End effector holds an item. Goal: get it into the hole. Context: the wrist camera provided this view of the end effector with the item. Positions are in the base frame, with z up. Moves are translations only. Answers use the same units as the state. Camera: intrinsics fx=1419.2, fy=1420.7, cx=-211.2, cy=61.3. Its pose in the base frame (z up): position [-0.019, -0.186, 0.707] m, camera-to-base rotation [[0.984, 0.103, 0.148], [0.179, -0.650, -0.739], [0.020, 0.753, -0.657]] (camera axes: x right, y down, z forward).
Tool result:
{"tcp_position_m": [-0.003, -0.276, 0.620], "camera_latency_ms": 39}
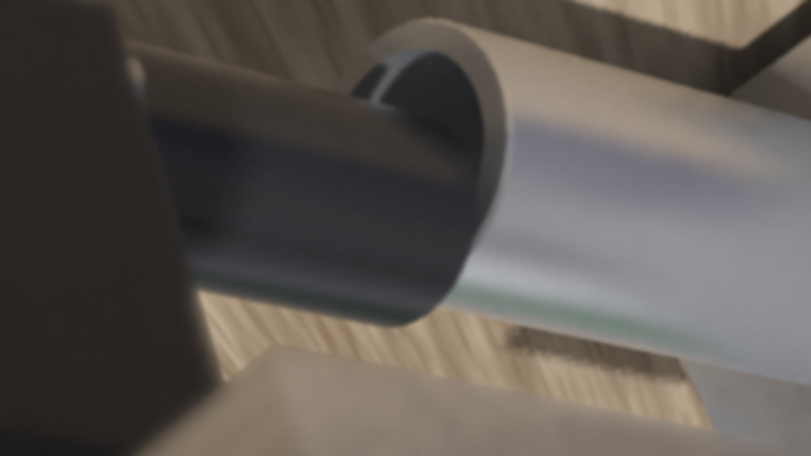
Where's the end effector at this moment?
[-0.003, -0.276, 0.620]
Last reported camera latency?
39 ms
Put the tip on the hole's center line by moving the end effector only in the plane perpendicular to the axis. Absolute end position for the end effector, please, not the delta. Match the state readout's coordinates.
[-0.003, -0.274, 0.613]
